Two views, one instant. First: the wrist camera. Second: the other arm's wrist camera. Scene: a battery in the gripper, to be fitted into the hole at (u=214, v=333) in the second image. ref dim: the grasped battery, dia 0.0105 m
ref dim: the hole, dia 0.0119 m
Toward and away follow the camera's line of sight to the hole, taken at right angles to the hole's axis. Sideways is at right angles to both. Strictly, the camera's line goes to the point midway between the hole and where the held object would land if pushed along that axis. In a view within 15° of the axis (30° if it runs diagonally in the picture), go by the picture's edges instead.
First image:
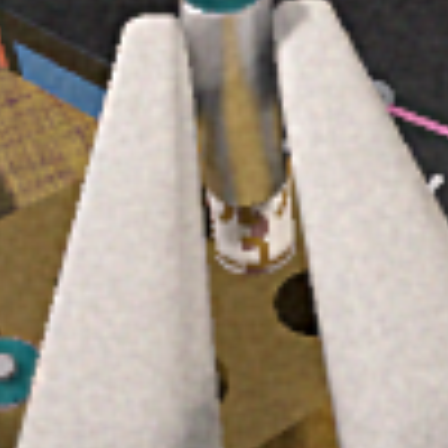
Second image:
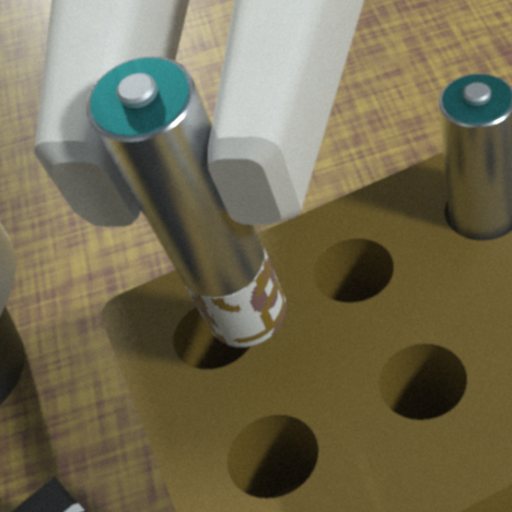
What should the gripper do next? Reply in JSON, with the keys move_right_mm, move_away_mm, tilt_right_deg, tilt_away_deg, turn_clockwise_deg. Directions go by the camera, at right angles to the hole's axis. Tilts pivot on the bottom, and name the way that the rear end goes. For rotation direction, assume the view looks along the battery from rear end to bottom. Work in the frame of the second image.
{"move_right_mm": -5.1, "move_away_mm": 6.3, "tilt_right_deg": 3, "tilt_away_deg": 6, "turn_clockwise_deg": 0}
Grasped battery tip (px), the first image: (255, 249)
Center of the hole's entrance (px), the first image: (317, 301)
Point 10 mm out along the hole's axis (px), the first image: (314, 260)
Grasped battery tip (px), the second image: (247, 312)
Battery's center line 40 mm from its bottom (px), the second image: (152, 121)
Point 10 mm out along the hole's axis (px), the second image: (196, 292)
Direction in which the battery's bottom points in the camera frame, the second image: [0.09, 0.53, 0.85]
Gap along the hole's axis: 10 mm
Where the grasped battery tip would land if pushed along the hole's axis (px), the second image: (262, 352)
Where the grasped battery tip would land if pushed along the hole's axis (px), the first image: (260, 290)
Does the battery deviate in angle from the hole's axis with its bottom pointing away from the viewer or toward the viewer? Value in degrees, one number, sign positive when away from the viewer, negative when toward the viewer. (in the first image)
-7
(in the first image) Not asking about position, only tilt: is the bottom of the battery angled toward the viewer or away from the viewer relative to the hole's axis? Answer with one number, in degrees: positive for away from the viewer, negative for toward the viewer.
-7
